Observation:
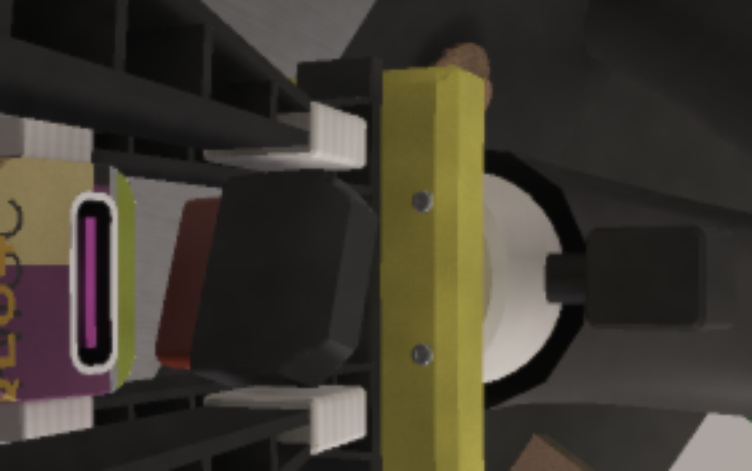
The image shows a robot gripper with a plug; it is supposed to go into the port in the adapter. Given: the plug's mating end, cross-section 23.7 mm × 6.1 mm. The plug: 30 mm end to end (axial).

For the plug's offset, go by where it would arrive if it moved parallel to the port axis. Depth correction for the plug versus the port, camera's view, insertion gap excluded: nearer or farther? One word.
nearer

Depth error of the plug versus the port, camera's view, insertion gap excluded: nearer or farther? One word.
farther

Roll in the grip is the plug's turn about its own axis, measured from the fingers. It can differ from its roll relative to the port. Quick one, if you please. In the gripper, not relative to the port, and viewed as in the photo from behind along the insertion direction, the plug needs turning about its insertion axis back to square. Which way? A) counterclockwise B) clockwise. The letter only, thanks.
A

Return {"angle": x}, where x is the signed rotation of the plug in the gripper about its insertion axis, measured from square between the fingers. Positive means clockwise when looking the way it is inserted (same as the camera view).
{"angle": 18}

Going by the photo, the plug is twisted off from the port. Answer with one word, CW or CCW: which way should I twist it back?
CCW

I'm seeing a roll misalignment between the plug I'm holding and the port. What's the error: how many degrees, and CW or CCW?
18° CW

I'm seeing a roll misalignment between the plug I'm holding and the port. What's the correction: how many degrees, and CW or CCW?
18° CCW

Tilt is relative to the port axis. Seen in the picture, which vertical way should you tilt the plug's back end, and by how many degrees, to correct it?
Down, 2°
